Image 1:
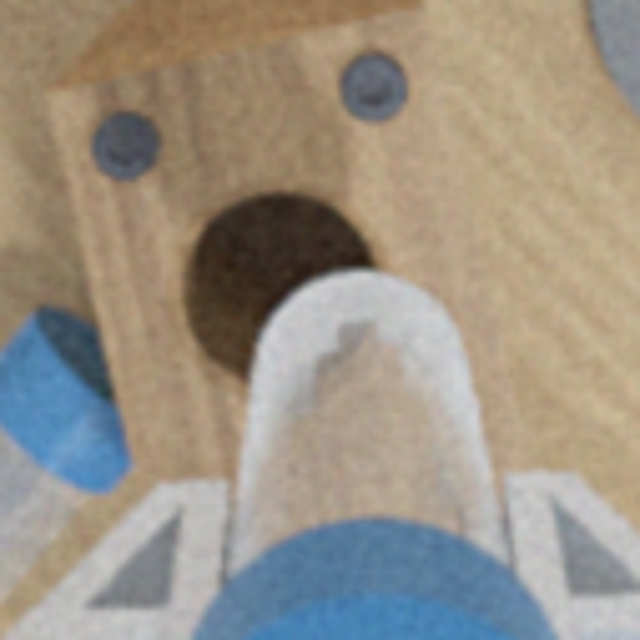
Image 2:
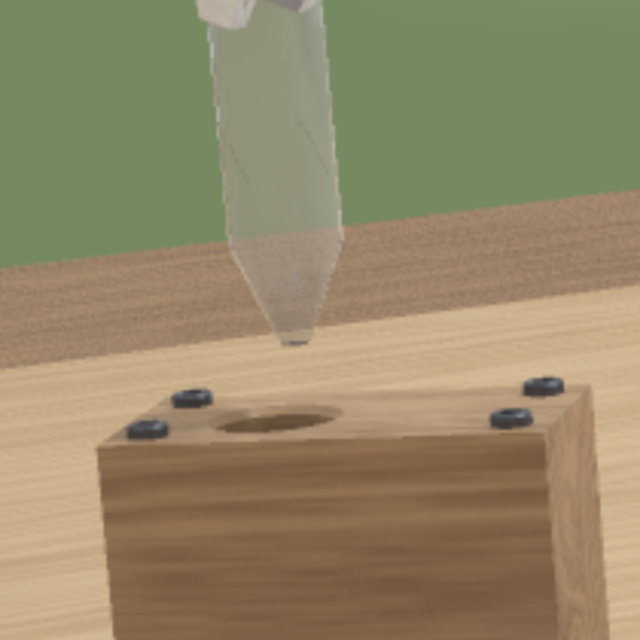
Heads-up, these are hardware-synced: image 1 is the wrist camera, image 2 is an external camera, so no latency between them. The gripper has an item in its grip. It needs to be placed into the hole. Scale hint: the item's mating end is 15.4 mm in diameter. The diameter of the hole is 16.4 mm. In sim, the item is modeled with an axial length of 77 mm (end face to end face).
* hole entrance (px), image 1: x=279, y=292
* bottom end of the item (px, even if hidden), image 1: x=359, y=329
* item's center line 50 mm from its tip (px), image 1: x=368, y=571
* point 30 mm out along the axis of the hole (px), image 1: x=264, y=407
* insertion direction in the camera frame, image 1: [-0.02, -0.02, 1.00]
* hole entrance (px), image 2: x=274, y=418
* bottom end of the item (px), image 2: x=295, y=343
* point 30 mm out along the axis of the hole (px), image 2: x=255, y=197
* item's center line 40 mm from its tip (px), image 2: x=268, y=49
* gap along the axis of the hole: 9.0 mm
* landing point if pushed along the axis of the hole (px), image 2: x=300, y=408
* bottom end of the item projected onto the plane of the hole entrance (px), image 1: x=359, y=299
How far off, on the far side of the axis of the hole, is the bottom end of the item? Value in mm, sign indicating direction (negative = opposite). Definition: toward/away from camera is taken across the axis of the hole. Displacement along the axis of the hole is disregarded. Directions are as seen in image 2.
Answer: +5.4
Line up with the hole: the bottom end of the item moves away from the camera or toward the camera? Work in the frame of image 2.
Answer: toward
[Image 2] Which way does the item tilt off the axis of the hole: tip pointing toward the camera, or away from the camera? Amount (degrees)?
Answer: toward, 1°
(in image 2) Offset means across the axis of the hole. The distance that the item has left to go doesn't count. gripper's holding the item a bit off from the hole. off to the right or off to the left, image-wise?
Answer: to the right
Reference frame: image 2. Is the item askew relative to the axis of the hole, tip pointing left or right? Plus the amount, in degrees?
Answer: 0°
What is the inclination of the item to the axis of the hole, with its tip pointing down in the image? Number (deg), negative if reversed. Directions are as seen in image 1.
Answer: +1
